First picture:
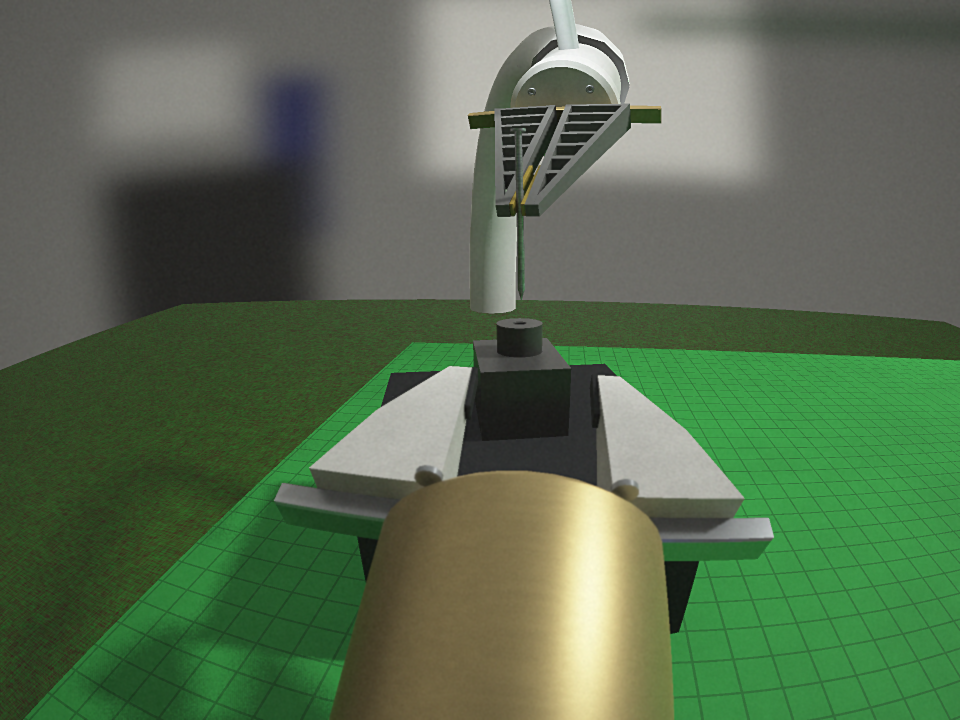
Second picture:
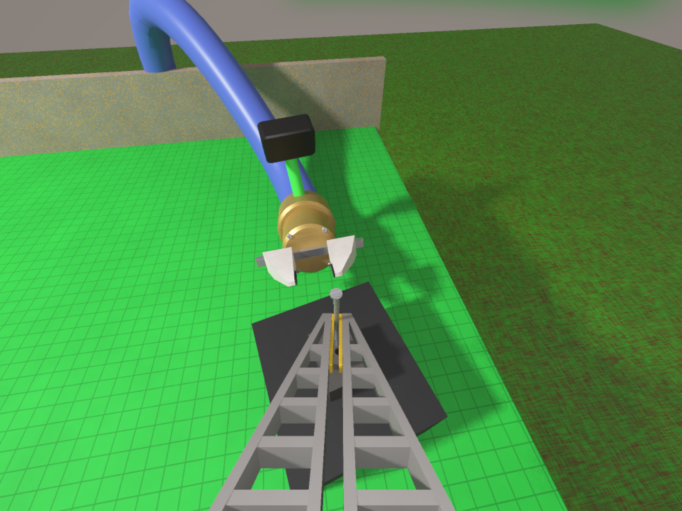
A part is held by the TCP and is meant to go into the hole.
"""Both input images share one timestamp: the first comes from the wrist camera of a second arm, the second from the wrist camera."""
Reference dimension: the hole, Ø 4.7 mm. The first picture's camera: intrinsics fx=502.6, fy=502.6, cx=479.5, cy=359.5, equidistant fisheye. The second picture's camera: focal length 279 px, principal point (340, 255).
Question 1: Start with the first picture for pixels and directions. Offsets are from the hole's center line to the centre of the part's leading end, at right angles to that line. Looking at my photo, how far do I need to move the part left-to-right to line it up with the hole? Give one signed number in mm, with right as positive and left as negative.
-0.8 mm
